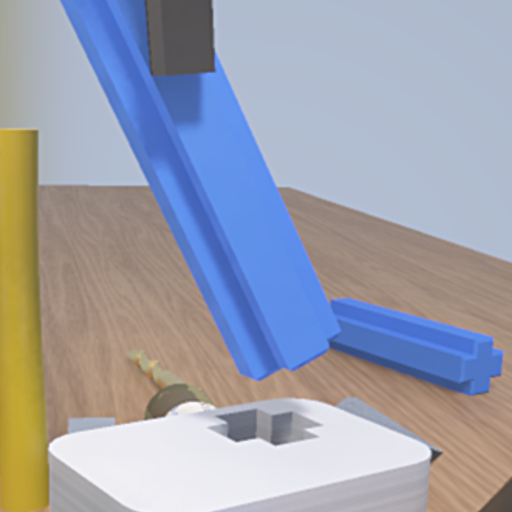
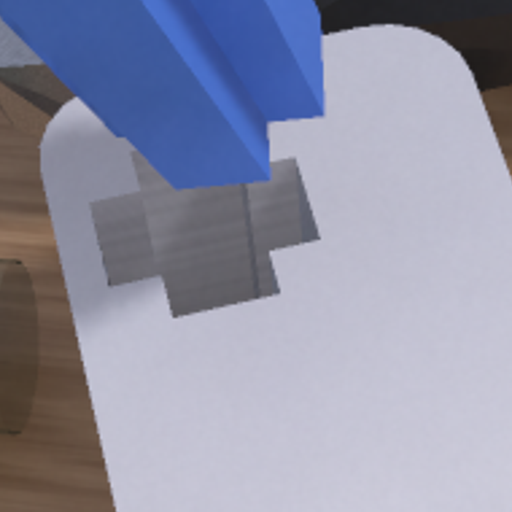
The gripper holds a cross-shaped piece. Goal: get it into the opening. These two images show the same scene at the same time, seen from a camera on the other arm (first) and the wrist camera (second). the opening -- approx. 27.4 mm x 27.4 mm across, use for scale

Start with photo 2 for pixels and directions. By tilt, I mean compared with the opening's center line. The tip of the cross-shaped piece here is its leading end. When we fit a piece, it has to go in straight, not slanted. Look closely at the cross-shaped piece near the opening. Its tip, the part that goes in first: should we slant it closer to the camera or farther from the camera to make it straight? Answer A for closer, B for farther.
A

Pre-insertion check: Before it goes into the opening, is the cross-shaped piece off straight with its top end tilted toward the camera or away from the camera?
Its top end is tilted 24° toward the camera.

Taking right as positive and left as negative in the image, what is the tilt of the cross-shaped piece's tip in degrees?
11°

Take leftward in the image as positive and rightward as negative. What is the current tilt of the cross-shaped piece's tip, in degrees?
-11°

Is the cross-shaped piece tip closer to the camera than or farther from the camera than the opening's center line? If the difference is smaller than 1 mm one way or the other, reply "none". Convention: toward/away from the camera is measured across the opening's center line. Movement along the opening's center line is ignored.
Farther

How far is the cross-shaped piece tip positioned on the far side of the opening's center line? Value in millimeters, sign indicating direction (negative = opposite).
4.3

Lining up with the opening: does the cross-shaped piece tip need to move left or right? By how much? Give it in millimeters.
Left, 4.5 mm

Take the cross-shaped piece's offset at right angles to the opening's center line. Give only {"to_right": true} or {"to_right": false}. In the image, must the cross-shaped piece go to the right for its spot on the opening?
{"to_right": false}

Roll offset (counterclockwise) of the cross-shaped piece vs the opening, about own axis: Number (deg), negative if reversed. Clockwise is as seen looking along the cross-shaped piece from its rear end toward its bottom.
-14

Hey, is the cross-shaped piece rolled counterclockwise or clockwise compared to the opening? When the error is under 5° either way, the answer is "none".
Clockwise
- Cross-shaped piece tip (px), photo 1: (292, 356)
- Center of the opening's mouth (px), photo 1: (265, 426)
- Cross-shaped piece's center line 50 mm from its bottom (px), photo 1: (206, 172)
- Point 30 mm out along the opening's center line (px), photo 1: (269, 310)
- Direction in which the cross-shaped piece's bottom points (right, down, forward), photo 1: [0.42, 0.88, 0.23]
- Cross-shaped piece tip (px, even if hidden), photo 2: (219, 81)
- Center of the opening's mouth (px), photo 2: (203, 220)
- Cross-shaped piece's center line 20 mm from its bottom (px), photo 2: (176, 17)
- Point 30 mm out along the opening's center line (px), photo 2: (174, 40)
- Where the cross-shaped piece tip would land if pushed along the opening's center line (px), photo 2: (234, 189)
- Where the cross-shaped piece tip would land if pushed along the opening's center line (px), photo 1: (289, 429)

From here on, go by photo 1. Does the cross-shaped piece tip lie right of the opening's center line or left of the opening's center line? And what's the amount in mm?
Right, 6.0 mm

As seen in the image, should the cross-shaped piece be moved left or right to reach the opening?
Left
